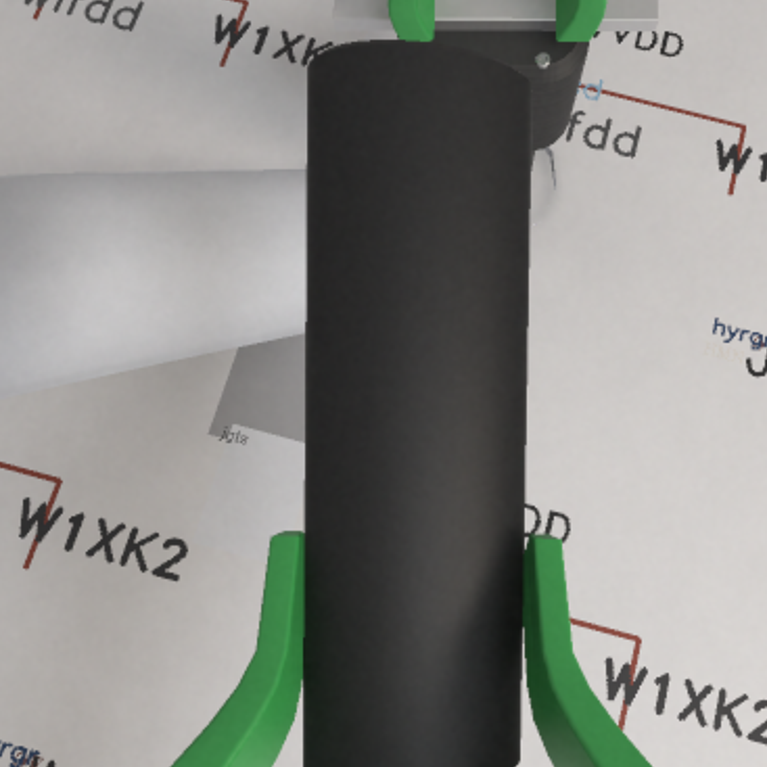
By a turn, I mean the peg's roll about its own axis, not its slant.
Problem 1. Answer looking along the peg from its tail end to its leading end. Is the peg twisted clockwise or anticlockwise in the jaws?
clockwise

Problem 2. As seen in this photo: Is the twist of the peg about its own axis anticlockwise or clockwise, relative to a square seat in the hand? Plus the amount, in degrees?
12° clockwise

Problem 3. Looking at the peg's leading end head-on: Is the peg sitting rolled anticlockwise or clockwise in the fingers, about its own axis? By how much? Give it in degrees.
12° anticlockwise
